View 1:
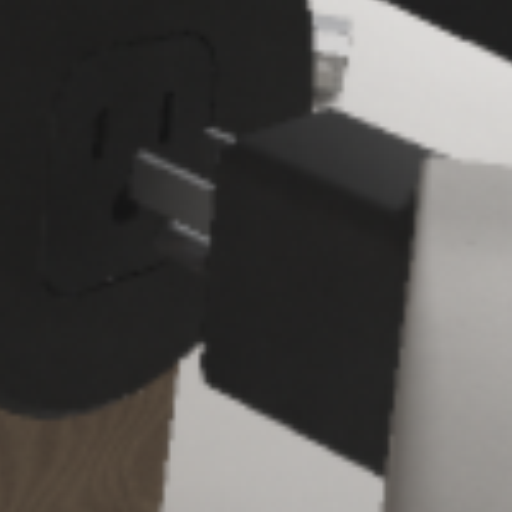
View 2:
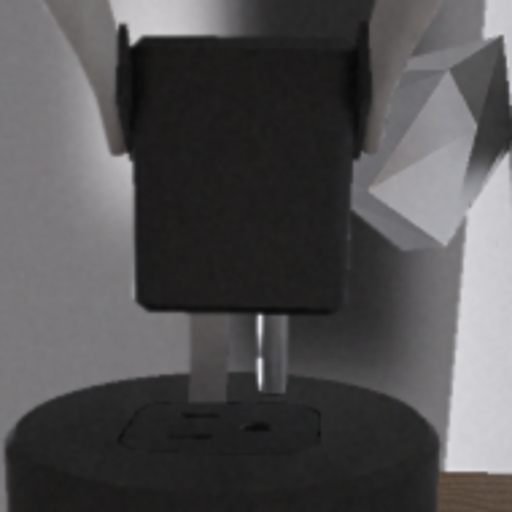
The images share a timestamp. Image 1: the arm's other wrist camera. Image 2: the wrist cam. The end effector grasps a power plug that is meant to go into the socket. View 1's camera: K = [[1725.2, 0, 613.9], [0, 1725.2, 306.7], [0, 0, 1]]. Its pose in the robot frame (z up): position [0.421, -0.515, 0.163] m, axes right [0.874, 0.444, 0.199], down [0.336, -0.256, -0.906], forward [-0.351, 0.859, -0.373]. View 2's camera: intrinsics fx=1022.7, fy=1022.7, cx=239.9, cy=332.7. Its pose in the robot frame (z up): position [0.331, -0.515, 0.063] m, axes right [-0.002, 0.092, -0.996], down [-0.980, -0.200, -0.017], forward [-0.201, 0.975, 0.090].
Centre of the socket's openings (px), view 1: (131, 163)
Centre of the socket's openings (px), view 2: (223, 425)
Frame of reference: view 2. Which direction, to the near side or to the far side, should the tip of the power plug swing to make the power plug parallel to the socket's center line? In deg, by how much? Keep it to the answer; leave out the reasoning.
Near side, 4.0°
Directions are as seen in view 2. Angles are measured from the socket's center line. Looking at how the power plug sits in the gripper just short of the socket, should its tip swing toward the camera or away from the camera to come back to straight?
Its tip should swing 4.0° toward the camera.
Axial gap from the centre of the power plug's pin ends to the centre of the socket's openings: 6.2 mm
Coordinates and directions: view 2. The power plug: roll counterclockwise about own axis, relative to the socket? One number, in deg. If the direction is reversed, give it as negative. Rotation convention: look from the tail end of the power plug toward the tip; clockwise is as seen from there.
5.1
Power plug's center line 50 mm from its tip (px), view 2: (243, 98)
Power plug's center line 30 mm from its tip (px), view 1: (344, 281)
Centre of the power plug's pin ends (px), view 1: (167, 197)
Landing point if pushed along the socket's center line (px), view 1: (131, 182)
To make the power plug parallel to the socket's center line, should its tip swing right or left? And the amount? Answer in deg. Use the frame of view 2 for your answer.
Right, 1.1°
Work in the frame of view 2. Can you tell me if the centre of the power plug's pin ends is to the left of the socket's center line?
No
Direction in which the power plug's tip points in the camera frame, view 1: [-0.84, -0.38, 0.40]
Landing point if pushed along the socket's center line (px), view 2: (238, 425)
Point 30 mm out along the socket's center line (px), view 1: (317, 237)
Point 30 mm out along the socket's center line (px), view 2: (222, 256)
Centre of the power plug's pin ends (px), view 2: (238, 391)
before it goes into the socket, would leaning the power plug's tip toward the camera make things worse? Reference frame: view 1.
no
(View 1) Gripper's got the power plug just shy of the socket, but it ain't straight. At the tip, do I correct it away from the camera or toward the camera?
Toward
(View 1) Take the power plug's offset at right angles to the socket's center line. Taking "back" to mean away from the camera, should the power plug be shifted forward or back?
forward
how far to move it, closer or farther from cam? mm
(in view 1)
closer, 1.3 mm
